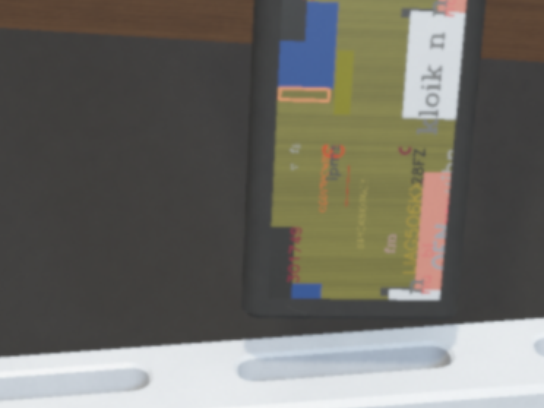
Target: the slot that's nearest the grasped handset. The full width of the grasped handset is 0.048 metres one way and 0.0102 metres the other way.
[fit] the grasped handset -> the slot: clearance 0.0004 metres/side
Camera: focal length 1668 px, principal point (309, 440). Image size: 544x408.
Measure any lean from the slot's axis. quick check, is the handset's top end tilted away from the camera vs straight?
yes
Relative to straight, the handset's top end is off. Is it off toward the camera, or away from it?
away
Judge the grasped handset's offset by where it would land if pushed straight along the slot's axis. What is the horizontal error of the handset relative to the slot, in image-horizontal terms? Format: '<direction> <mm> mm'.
right 0.9 mm
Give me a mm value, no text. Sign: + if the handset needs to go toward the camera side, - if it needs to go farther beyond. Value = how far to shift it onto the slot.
-1.3
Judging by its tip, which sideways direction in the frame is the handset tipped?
Left
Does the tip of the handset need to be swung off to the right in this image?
Yes.
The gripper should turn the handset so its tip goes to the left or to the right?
So the tip goes to the right.
